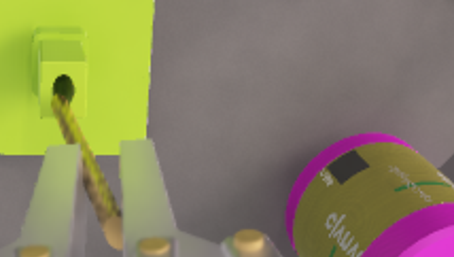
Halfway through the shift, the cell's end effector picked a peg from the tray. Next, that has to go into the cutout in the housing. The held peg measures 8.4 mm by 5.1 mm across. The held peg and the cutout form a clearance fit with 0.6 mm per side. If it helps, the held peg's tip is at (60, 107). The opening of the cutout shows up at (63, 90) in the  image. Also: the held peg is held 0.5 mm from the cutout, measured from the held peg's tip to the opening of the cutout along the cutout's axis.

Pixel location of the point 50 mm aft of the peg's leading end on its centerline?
(98, 190)
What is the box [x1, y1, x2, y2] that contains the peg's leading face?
[51, 94, 70, 120]
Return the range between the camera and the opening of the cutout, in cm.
21.0 cm
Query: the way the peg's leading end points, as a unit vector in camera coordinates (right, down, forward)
[-0.28, -0.34, 0.90]
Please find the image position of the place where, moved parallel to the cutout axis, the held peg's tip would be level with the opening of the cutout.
(60, 106)
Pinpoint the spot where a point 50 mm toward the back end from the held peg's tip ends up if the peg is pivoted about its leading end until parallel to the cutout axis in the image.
(70, 186)
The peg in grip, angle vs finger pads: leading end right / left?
left
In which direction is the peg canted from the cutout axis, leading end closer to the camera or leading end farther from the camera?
closer
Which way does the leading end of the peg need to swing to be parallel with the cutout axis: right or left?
right
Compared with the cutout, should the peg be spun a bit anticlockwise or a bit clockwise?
clockwise
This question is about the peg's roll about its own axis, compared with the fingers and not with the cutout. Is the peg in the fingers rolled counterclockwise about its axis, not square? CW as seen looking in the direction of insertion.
yes
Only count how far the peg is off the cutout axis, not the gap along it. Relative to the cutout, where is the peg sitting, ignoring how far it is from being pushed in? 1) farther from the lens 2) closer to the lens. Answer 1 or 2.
1
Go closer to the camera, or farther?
Closer.
